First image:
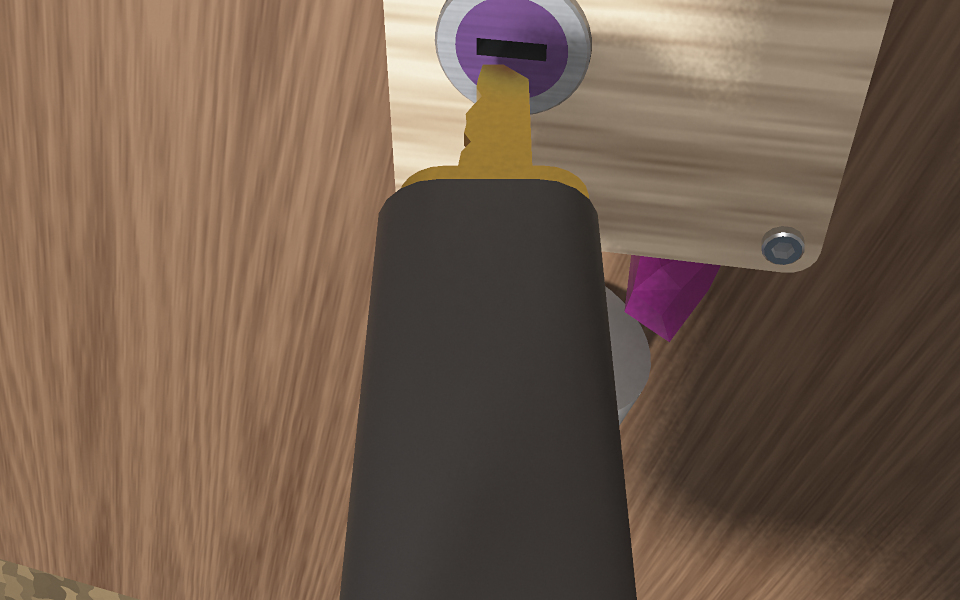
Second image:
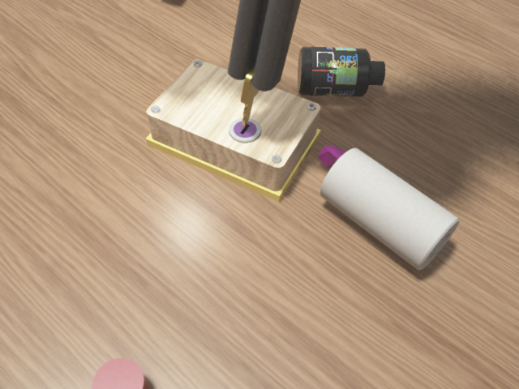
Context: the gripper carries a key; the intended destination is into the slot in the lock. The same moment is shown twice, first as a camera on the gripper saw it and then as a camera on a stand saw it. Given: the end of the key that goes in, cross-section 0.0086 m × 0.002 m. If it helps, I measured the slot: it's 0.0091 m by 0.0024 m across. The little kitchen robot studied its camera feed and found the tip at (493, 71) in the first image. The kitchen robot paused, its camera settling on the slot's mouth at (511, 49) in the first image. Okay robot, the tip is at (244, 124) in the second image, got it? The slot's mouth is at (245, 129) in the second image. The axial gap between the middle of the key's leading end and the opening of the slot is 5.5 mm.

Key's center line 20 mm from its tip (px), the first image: (493, 177)
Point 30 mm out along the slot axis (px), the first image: (467, 188)
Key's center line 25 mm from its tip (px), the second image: (251, 90)
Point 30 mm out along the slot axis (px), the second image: (245, 92)
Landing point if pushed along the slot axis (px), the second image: (244, 130)
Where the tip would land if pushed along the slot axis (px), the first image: (500, 48)
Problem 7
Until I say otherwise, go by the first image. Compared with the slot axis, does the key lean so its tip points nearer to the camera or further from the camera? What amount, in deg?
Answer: Nearer, 2°
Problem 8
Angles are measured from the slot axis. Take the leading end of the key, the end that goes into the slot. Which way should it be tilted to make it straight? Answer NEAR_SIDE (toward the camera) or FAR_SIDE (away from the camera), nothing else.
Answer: FAR_SIDE
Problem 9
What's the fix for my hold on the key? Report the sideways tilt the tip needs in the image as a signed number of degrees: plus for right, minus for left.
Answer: 11°
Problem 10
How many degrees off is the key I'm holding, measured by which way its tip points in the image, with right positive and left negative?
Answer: -11°
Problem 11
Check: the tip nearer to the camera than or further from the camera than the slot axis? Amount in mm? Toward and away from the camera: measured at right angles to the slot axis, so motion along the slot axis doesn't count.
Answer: Further, 0.4 mm
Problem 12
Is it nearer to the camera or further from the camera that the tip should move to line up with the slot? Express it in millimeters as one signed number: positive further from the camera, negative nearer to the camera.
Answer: -0.4
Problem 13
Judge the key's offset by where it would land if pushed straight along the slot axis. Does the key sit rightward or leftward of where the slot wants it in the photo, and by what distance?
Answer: Leftward, 1.4 mm
